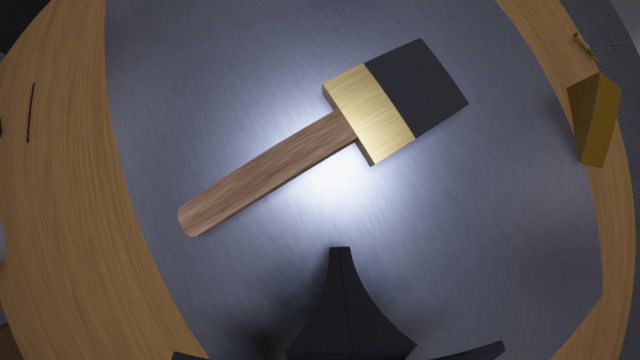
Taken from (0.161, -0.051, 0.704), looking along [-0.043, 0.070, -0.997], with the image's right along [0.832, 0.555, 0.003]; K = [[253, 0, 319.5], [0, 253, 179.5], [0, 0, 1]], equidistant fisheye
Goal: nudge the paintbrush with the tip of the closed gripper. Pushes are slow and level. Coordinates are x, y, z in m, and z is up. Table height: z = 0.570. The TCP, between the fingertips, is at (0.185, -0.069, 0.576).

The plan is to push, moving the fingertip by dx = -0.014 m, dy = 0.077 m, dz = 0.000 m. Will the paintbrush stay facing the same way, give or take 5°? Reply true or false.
false

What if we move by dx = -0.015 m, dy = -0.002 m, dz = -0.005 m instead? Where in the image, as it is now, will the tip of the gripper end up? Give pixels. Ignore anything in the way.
(312, 242)

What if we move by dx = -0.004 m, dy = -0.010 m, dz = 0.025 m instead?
(322, 283)

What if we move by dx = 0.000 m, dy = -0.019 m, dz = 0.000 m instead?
(318, 285)

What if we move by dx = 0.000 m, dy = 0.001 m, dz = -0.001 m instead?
(339, 254)
